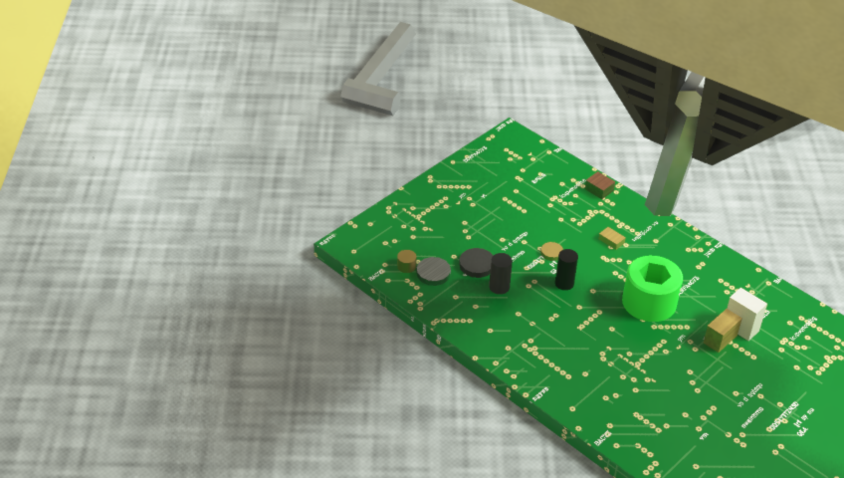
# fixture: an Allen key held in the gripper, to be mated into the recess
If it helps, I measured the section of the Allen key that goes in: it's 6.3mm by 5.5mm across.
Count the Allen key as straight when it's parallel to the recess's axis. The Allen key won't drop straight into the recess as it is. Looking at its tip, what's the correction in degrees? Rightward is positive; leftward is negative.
+5°
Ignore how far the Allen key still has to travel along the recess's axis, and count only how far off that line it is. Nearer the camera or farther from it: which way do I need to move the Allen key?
Farther from it.
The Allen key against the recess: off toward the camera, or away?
toward the camera
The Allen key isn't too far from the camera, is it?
No, it isn't.
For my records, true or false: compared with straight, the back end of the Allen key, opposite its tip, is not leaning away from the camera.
True
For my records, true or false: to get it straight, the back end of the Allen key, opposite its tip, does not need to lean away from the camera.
False
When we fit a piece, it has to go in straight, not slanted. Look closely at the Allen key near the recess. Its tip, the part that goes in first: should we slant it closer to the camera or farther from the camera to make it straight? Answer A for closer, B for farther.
A
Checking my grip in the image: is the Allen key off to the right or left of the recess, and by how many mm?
Left, 2 mm
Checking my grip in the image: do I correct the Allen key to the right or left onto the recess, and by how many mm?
Right, 2 mm
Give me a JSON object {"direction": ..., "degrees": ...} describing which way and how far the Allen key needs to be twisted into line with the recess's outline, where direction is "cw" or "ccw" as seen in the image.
{"direction": "cw", "degrees": 16}
